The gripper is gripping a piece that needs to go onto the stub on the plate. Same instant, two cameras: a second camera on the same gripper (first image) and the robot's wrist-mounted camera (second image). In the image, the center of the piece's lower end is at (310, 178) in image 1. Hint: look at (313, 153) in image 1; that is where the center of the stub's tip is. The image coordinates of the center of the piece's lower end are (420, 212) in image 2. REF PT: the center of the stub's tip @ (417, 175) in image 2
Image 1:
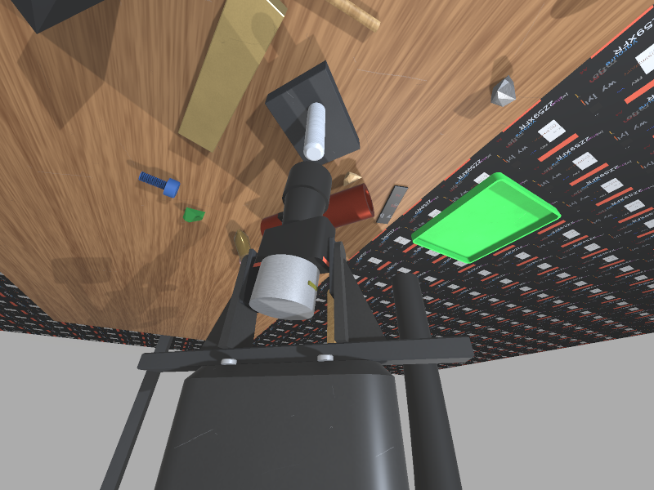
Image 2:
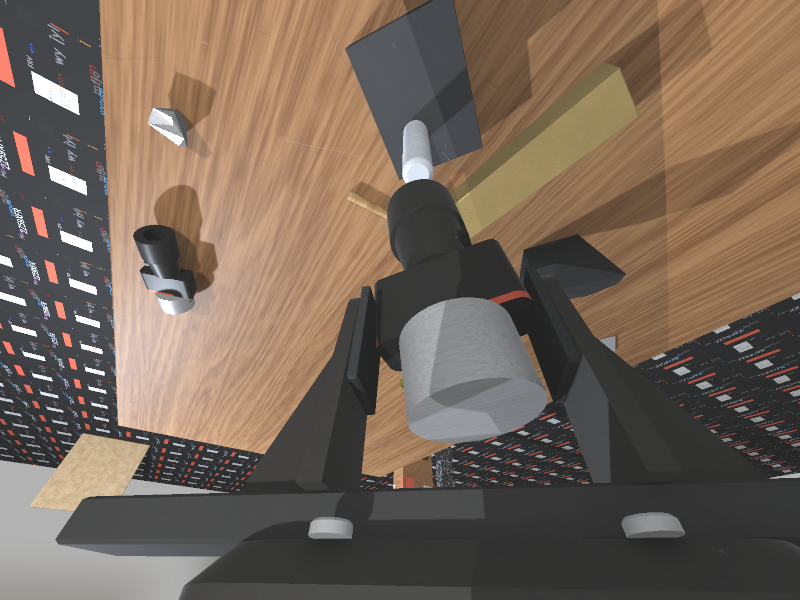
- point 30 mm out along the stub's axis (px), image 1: (311, 185)
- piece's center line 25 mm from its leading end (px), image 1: (303, 212)
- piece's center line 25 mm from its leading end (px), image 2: (431, 252)
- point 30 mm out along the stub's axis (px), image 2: (420, 211)
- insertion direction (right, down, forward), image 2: [0.02, -0.71, 0.70]
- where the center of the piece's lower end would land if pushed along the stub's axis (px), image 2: (418, 180)
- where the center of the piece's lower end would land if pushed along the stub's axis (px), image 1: (312, 150)
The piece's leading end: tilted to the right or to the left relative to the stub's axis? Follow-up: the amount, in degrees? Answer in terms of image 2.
6 degrees left
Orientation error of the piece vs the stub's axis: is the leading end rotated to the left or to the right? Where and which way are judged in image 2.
left
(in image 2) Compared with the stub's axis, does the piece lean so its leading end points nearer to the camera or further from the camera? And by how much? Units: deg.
1 degree further
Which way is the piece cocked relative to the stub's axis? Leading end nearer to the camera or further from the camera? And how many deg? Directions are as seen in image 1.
2 degrees nearer
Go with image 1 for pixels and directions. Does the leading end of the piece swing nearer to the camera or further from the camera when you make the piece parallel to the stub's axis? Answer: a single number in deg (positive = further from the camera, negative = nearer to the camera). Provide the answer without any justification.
+2
